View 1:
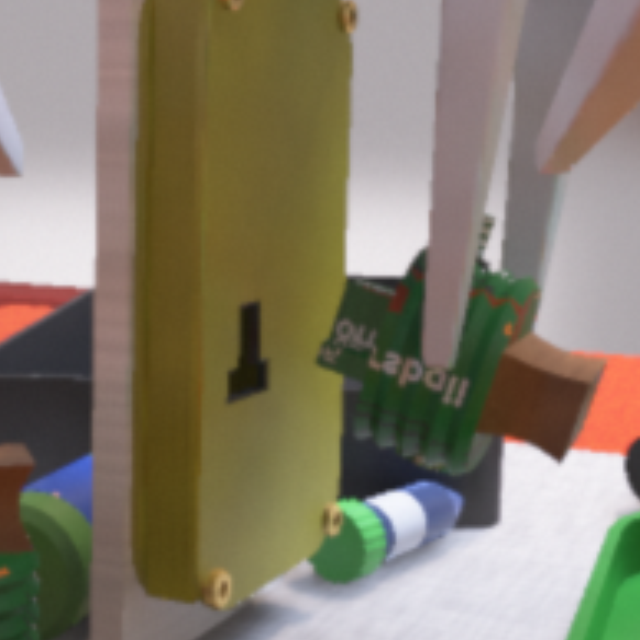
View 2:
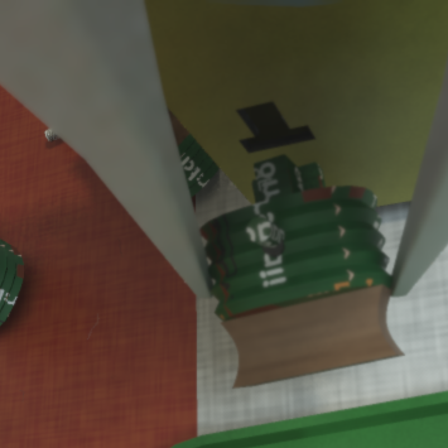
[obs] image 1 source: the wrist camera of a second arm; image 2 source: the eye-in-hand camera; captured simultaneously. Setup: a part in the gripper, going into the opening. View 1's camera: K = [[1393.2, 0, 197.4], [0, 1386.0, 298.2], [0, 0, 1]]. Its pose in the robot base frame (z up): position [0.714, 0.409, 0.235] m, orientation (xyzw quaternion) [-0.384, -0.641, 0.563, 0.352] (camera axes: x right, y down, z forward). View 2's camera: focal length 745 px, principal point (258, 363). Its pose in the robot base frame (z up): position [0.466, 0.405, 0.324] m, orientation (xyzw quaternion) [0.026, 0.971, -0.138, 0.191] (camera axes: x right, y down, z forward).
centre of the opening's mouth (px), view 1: (249, 349)
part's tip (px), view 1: (338, 319)
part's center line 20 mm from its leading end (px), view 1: (459, 362)
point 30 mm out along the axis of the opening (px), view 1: (430, 367)
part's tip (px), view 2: (279, 167)
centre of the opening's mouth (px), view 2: (268, 126)
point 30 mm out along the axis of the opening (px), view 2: (266, 262)
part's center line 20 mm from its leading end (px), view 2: (299, 269)
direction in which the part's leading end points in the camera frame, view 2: [-0.19, -0.98, 0.06]
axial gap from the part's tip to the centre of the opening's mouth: 13.2 mm
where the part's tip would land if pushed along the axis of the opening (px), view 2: (279, 106)
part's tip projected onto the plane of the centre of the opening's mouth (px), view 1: (262, 312)
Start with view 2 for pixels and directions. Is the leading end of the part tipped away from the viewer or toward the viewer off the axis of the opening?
toward
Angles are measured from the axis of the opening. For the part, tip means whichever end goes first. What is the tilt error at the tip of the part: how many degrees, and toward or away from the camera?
13° toward the camera
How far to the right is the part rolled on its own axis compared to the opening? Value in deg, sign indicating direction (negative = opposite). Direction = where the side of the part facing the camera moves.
+3
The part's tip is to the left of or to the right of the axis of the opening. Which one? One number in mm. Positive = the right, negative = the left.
+2.2
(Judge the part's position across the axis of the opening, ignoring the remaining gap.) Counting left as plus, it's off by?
-2.2 mm
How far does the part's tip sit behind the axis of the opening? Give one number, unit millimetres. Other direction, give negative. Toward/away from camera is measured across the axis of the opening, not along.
-6.8
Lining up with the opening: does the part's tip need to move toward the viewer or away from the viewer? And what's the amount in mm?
away, 6.8 mm
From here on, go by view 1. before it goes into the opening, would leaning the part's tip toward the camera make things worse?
yes
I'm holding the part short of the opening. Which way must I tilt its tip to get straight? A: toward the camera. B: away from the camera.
B
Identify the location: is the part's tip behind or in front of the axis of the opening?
behind
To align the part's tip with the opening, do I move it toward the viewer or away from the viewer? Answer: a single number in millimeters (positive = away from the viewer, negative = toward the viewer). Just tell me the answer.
-3.6
